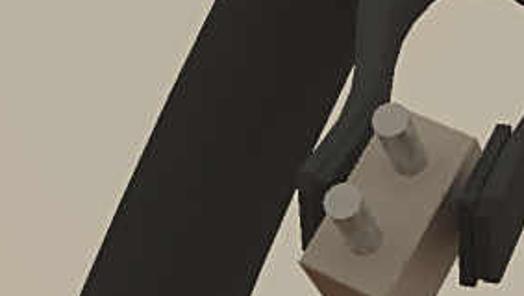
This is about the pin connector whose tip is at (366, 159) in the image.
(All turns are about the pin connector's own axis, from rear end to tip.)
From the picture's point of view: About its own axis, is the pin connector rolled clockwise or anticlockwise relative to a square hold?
Clockwise

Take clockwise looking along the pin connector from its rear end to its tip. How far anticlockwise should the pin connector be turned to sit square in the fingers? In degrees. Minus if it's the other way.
-16
